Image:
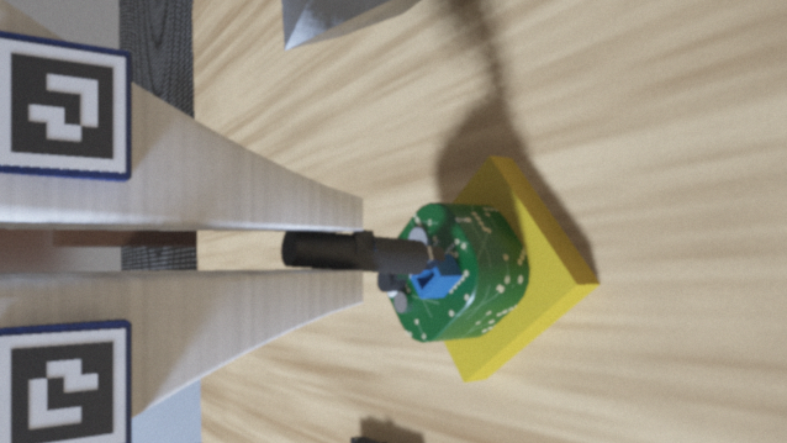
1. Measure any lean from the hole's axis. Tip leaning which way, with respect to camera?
Toward the camera.
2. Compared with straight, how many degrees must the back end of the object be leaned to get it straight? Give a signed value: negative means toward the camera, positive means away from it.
-4°
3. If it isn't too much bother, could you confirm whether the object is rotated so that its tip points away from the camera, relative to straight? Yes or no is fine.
No
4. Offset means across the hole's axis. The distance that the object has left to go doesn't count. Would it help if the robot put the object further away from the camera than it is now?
Yes
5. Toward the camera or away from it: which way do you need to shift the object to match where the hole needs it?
Away
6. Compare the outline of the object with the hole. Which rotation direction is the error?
Clockwise
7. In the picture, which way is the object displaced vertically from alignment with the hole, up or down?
Up
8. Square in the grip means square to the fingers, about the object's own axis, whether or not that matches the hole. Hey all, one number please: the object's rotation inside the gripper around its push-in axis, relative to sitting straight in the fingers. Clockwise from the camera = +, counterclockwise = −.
-25°
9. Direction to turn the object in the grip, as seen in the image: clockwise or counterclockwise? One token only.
clockwise
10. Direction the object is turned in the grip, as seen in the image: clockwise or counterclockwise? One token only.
counterclockwise
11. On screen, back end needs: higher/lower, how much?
Lower, 4°
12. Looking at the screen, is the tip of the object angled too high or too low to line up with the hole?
Too low
